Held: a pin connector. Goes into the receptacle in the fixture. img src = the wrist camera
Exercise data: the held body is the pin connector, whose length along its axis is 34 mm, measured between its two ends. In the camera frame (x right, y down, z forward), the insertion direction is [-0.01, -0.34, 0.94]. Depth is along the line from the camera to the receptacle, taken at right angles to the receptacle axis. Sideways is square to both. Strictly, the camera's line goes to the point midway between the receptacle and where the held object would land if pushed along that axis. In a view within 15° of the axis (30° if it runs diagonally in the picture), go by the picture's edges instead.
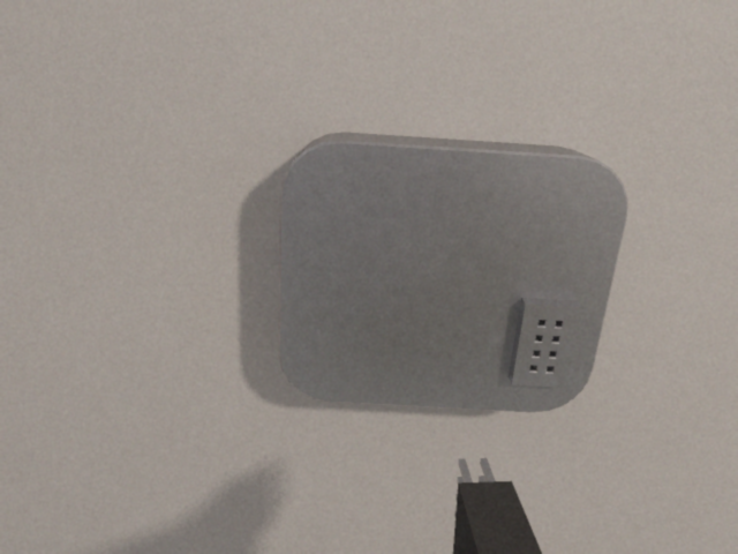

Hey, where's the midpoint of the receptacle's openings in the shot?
(546, 346)
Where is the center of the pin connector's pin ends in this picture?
(470, 487)
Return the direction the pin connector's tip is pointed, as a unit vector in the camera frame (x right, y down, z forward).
[-0.06, -0.35, 0.93]
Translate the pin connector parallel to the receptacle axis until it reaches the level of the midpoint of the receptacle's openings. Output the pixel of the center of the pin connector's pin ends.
(446, 388)
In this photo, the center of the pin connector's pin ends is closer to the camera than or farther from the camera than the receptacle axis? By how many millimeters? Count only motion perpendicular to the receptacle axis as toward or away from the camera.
farther, 0.6 mm
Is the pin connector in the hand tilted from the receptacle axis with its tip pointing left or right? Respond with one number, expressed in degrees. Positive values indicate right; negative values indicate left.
-3
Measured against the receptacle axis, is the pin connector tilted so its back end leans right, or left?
right
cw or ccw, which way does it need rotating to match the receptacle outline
cw
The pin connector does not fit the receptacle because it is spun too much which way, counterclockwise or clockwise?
counterclockwise
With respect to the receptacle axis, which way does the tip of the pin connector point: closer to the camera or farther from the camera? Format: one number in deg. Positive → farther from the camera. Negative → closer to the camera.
-2
